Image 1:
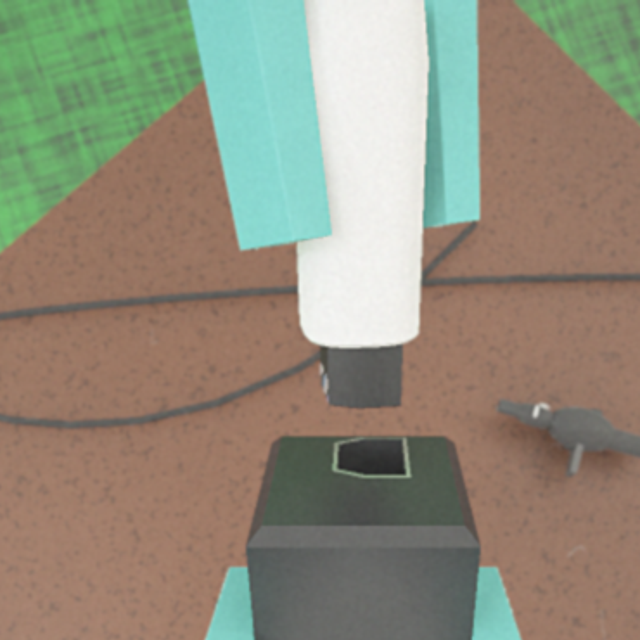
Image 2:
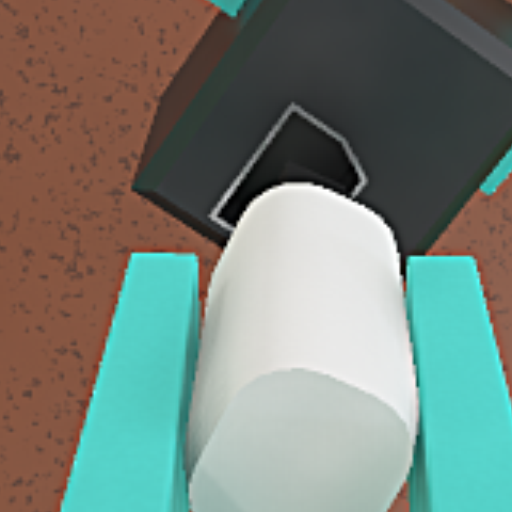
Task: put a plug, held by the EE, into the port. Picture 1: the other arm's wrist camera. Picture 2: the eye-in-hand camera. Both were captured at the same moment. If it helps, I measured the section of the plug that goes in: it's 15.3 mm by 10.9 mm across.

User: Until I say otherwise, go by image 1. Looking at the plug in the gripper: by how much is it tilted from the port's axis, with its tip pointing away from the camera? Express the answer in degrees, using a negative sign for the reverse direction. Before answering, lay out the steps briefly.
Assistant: If it were straight, the plug would be seen about 72° from end-on
It's seen about 72° from end-on
Its rear end leans 72 - 72 = 0°
Final answer: 0

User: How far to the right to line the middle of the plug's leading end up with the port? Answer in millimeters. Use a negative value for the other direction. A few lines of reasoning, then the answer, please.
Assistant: Tip at (358, 393), port at (371, 456)
Gap along the axis ≈ 10.3 mm
Pushed straight in, it lands at (358, 453)
Its miss has a component of 12.4 px to the left
Scale that way ≈ 6.01 px/mm
Offset = 12.4 / 6.01 = 2.1 mm
Final answer: +2.1

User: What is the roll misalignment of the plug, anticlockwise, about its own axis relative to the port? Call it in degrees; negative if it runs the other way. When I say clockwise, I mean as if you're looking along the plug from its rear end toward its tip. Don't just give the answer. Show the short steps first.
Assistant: Across its tip, its midline runs from (324, 394) to (391, 391)
Matched to the port, that would run from (324, 393) to (392, 393)
So it's rolled about 9° anticlockwise
Final answer: +9

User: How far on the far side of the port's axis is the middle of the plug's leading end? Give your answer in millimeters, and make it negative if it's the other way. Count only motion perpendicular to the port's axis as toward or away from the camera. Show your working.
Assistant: Image 1: tip at (358, 393), port at (371, 456)
Image 2: tip at (302, 240), port at (293, 190)
Let g be the gap along the axis, d the offset away from image 1's camera, and s the offset to the right in image 1
s ≈ -2.1 mm
In image 1 it looks 9.9 mm out along the axis: 0.92 g + 0.38 d = 9.9
In image 2 it looks 5.4 mm out along the axis: 0.34 g + 0.78 d - 0.52 s = 5.4
Solving: g = 10.3 mm, d = 1.0 mm
Final answer: +1.0
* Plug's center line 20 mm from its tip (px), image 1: (357, 257)
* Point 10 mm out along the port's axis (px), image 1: (371, 397)
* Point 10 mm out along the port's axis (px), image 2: (293, 221)
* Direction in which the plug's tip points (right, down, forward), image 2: [0.01, -0.42, 0.91]
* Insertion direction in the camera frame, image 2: [0.01, -0.42, 0.91]
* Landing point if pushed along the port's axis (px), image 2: (303, 207)

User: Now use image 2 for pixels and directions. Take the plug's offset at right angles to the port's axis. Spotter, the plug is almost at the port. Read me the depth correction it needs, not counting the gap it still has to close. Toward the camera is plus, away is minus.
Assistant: +2.1 mm

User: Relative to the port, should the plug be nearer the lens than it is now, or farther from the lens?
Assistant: Nearer

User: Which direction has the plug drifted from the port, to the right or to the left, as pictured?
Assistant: It has drifted to the right.

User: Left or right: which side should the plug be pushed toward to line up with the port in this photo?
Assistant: left
